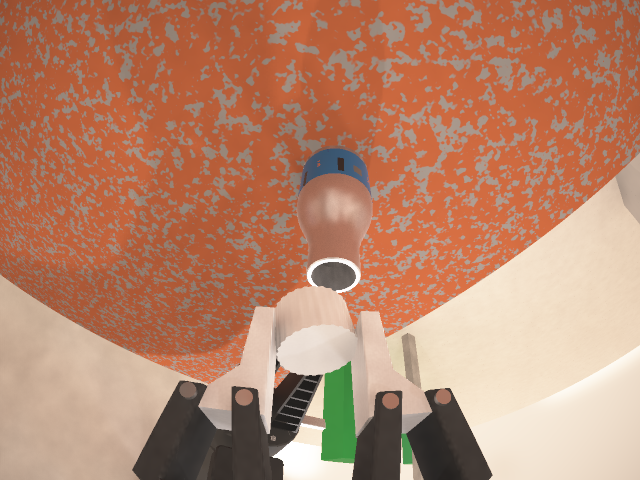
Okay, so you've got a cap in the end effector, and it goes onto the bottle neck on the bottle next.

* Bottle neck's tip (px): (333, 277)
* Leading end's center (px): (310, 313)
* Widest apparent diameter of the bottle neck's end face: 52 px
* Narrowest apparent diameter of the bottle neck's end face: 34 px
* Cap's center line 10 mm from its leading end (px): (314, 334)
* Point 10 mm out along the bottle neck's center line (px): (333, 297)
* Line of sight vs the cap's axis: 46°
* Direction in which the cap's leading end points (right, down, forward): [-0.17, -0.52, 0.84]
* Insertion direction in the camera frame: [0.04, -0.68, 0.73]
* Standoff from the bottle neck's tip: 15.4 mm
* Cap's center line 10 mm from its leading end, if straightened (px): (308, 337)
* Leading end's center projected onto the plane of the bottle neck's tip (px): (312, 281)
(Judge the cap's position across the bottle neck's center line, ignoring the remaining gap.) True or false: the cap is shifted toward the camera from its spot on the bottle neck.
False
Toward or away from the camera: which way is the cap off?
Away from the camera
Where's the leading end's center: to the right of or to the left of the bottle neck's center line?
Left
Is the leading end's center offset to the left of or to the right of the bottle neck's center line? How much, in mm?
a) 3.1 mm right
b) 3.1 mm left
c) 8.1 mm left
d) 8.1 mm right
c
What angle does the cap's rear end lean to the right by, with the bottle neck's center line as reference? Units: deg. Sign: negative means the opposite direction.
12
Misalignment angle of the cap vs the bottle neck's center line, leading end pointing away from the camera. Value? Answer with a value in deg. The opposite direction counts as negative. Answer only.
12
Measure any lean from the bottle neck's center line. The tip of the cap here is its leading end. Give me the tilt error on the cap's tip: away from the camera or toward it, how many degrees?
Away from the camera, 12°
